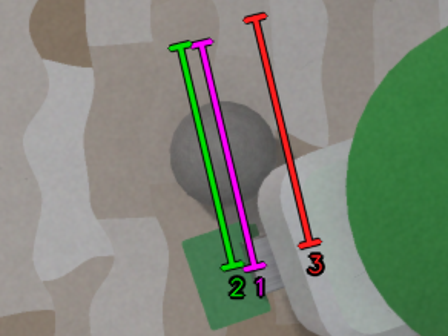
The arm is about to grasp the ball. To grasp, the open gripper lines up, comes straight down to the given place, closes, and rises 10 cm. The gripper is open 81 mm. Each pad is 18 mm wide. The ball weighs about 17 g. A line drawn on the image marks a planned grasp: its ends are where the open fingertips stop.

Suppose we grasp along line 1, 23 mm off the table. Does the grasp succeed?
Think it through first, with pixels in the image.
Open fingertips: [201, 43] and [254, 267]
Way in: clear.
The fingers overlap it by 15 mm from their tips.
Width at the pads: 36 mm
Once gripped, the pads press on it about 10° from head-on.
Weight: about 17 g
Center of mass: [223, 154], 1 mm horizontally from the middle of where it's gripped
The pads can hold that.
Answer: Yes.
